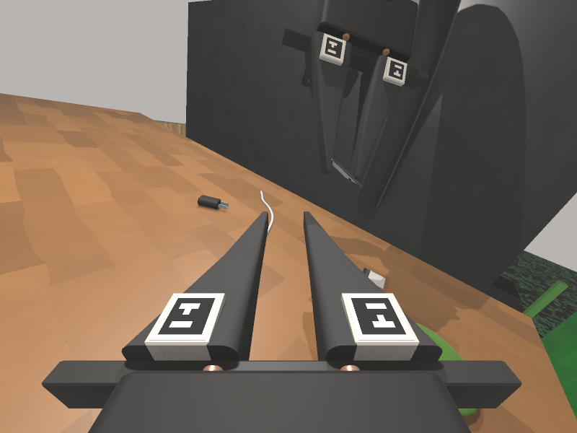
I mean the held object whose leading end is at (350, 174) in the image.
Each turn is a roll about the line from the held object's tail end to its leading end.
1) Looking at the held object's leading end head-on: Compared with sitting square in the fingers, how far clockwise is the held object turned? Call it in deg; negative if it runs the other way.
28

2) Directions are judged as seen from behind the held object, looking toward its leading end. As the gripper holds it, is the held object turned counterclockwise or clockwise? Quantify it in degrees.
Counterclockwise, 28 deg

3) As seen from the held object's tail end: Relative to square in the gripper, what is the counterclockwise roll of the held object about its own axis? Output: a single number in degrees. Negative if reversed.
28

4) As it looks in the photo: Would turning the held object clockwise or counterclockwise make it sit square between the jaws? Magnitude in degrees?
Counterclockwise, 28 deg
